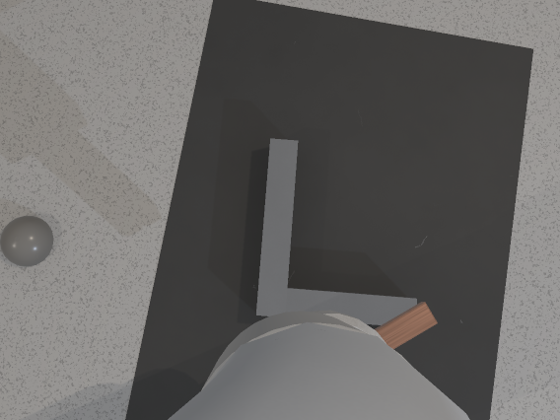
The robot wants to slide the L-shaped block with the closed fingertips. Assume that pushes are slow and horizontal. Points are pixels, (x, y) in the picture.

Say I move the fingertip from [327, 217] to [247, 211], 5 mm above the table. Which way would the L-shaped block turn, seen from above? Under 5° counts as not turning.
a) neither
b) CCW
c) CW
b
